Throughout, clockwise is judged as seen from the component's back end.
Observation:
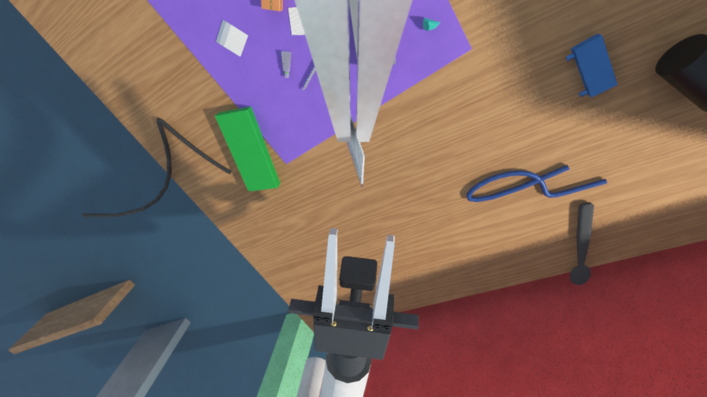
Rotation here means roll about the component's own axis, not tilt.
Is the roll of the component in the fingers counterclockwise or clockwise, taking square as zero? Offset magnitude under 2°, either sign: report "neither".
Counterclockwise
